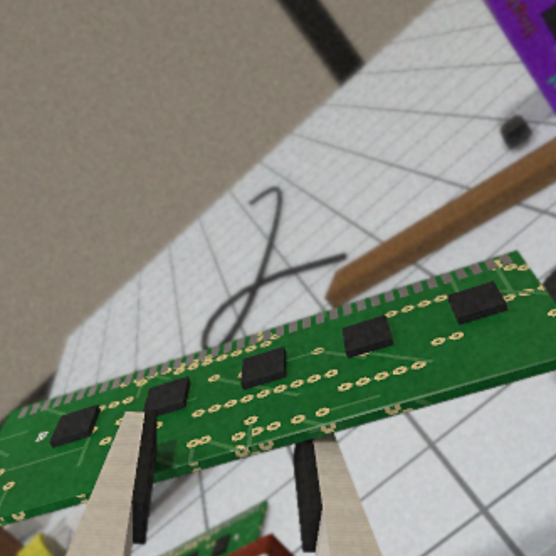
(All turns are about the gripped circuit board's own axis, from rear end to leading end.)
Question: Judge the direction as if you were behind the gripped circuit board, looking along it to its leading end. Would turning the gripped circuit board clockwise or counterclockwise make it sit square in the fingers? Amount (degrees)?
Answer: clockwise, 24 deg
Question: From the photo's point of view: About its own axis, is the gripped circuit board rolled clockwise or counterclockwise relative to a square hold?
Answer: counterclockwise
